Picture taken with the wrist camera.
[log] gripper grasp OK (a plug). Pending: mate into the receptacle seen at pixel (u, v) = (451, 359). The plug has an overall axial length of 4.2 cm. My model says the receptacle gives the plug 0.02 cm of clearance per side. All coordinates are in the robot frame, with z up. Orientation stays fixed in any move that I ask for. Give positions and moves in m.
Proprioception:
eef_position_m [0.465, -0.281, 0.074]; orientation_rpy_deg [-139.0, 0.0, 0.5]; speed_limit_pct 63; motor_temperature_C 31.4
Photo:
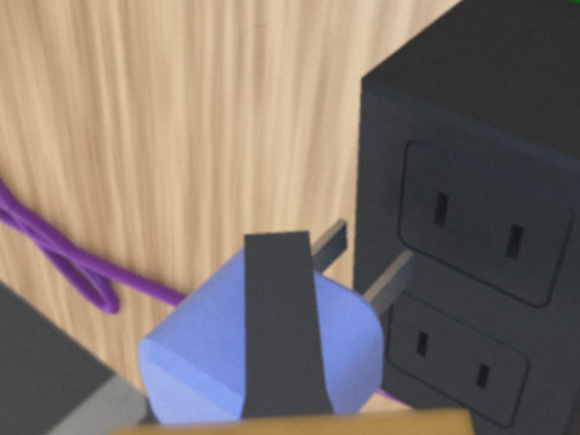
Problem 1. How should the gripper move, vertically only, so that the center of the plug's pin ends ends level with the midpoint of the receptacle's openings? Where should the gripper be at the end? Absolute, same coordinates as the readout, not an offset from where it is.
[0.465, -0.281, 0.066]

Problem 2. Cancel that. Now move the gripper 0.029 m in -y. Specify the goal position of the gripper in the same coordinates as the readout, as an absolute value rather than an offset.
[0.465, -0.310, 0.074]
